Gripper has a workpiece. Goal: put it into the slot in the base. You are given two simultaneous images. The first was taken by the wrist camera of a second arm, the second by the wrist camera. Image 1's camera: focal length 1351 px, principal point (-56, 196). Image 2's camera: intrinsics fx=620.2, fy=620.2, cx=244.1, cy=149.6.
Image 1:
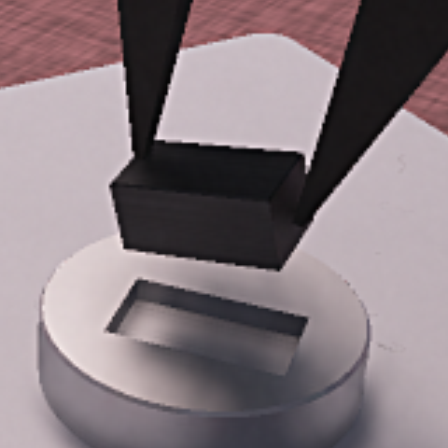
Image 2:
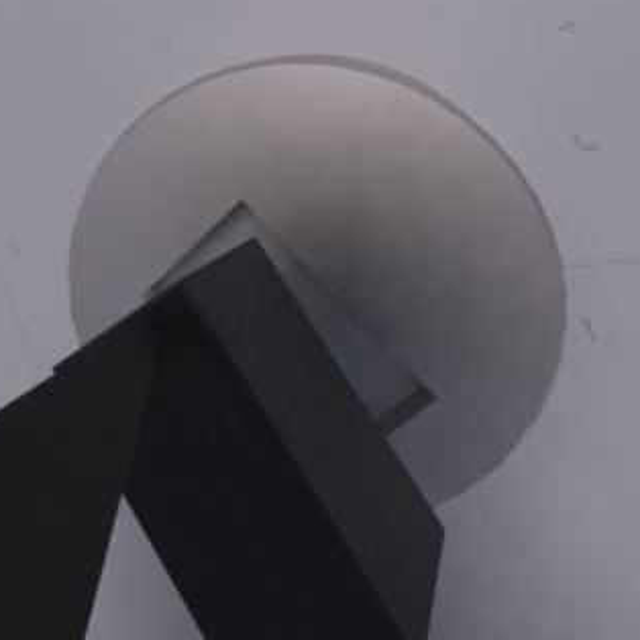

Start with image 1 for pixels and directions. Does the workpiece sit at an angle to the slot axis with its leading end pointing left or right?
right

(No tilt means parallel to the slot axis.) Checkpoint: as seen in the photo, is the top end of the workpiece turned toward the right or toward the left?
left

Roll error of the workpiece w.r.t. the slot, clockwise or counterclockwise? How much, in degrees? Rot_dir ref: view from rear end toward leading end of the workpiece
8° clockwise

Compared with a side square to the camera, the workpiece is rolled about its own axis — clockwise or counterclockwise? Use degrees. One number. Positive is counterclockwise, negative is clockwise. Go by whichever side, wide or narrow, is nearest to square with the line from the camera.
-30

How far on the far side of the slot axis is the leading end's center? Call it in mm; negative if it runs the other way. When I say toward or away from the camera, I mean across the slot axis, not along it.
4.5

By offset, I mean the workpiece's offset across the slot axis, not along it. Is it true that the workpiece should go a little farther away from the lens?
No
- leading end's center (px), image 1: (217, 236)
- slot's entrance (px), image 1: (206, 324)
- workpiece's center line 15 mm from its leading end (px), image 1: (208, 185)
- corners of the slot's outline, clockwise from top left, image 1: (137, 278), (309, 317), (284, 376), (103, 331)
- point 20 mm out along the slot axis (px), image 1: (212, 257)
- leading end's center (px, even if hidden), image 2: (282, 409)
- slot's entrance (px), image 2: (284, 345)
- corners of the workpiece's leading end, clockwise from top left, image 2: (150, 312), (256, 240), (439, 523), (307, 574)
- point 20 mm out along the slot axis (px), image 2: (263, 415)
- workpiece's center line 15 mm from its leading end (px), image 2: (234, 474)
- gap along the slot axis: 23.3 mm
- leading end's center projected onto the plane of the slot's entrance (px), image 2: (302, 328)
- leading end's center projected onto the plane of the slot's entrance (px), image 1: (211, 314)

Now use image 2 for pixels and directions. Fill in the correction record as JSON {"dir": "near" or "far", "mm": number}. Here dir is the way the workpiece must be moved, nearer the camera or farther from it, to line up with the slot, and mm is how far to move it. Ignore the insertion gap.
{"dir": "far", "mm": 4.1}

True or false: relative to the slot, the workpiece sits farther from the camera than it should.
False

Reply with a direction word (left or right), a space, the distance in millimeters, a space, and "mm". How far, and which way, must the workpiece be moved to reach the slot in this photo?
left 2.2 mm

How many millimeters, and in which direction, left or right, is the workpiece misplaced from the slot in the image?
2.2 mm, right
